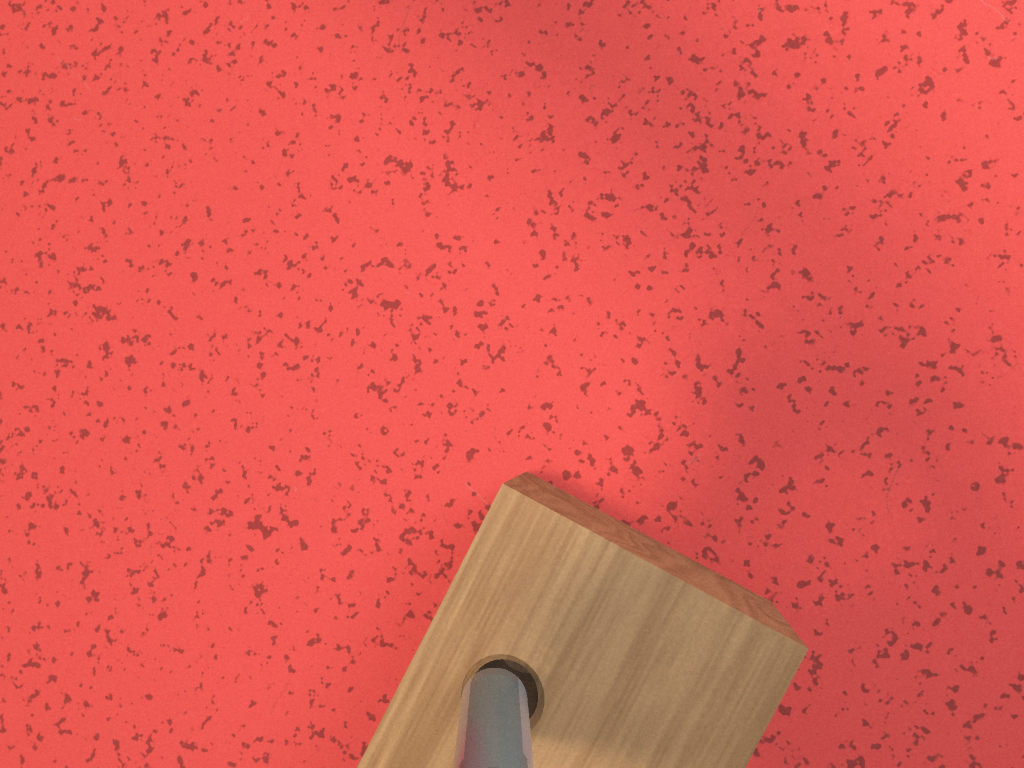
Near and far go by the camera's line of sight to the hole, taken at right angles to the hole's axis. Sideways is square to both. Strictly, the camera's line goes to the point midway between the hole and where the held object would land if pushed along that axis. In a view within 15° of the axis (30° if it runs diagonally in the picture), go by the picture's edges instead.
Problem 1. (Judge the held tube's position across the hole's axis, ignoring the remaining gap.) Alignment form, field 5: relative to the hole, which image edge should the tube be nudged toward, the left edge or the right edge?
Right edge

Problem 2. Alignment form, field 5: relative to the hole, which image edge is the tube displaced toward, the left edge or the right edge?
Left edge

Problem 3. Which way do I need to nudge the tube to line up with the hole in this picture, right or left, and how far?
Right, 1.5 mm

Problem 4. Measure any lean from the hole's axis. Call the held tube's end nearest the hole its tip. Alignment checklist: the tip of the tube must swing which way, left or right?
right

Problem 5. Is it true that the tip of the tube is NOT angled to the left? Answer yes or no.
no

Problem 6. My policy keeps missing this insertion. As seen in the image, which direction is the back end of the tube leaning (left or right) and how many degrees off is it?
Right, 9.7 degrees
